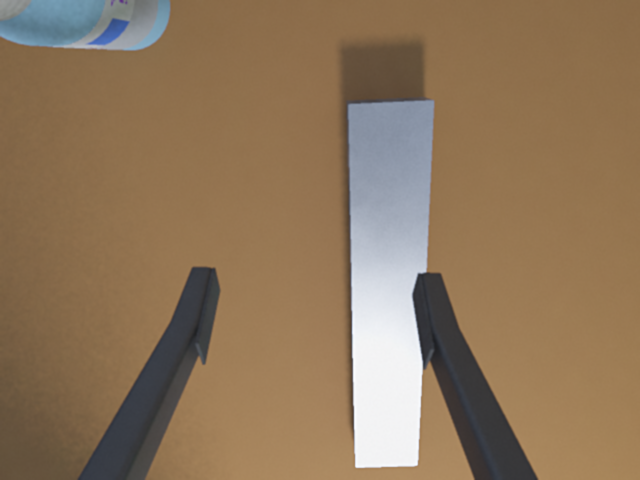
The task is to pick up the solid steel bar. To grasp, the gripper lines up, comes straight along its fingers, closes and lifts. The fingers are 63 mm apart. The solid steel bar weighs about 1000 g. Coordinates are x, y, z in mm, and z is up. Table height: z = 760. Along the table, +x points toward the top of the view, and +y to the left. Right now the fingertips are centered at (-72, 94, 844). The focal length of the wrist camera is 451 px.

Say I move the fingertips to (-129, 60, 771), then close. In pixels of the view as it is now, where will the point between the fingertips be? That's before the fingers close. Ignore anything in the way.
(382, 316)

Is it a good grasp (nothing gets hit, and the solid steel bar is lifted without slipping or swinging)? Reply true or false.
true
